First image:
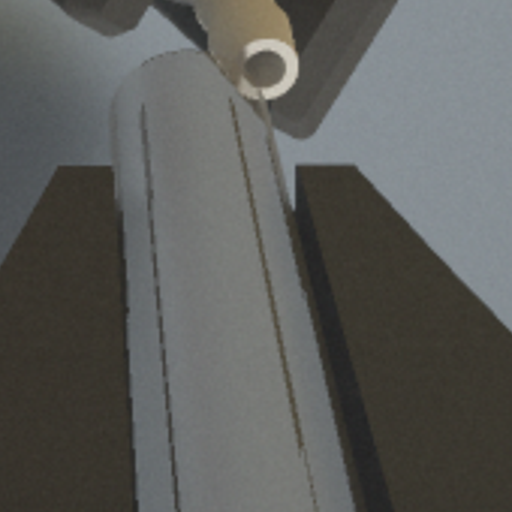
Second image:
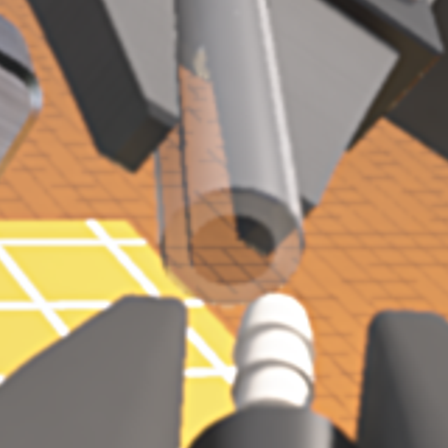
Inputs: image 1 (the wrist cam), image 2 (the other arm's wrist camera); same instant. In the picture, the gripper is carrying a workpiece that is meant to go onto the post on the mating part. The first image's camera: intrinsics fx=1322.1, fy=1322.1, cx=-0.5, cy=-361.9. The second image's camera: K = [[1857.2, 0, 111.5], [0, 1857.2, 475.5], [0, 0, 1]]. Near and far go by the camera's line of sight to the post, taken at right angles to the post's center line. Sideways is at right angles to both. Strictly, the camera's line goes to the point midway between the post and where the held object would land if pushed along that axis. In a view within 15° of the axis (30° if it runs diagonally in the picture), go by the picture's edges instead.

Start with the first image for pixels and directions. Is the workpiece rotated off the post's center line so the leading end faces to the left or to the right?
right

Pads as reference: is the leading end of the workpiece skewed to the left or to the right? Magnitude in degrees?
0°

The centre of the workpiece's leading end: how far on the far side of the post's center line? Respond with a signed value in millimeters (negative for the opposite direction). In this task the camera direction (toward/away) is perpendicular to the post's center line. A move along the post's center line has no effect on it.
0.2

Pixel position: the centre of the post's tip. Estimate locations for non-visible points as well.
(264,69)

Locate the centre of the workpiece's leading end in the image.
(187,117)

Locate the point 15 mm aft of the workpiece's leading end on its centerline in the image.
(212,285)

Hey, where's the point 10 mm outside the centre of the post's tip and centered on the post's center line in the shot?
(308,165)

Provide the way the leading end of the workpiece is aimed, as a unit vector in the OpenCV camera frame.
[0.05, -0.26, 0.96]

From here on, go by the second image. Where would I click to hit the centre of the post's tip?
(273,321)

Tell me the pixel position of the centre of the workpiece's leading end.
(232,250)

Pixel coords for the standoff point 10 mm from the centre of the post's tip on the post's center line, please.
(273,249)

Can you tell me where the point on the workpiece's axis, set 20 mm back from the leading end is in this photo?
(215,103)

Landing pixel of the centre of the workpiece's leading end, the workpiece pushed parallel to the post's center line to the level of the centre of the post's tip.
(231,261)

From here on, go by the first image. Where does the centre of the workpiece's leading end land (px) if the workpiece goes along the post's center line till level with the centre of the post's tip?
(183,103)
